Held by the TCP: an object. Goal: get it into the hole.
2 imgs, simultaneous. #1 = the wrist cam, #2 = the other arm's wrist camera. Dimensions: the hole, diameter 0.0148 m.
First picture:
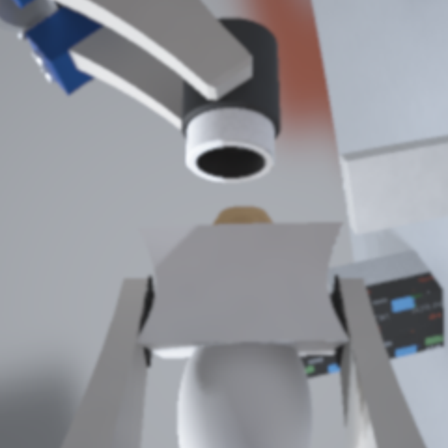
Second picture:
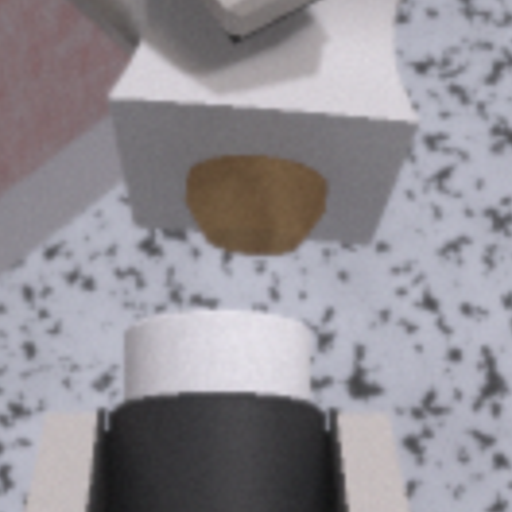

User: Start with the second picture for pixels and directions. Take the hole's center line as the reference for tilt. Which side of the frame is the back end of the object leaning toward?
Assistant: Right
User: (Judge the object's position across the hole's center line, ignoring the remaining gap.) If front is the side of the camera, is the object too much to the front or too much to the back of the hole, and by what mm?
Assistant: Too much to the back, 2 mm.
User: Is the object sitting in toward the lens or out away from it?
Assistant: out
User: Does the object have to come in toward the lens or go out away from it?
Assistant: in
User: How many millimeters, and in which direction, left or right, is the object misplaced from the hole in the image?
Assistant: 4 mm, right
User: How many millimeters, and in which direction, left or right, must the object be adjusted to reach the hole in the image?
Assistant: 4 mm, left
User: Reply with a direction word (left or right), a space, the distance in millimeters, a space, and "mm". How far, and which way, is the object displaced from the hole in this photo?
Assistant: right 4 mm
